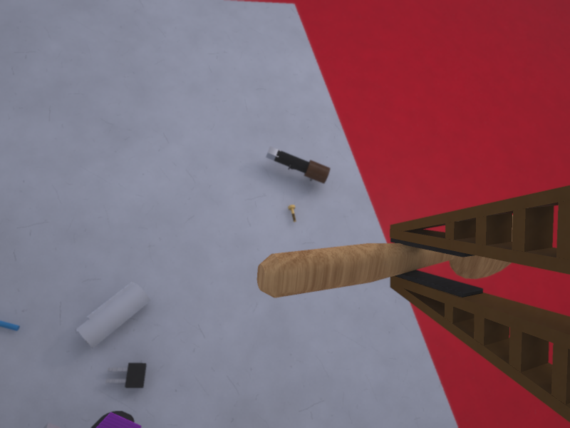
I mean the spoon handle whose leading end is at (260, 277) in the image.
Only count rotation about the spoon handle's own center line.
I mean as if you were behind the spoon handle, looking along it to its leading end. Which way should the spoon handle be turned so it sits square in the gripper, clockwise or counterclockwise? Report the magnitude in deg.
15° clockwise
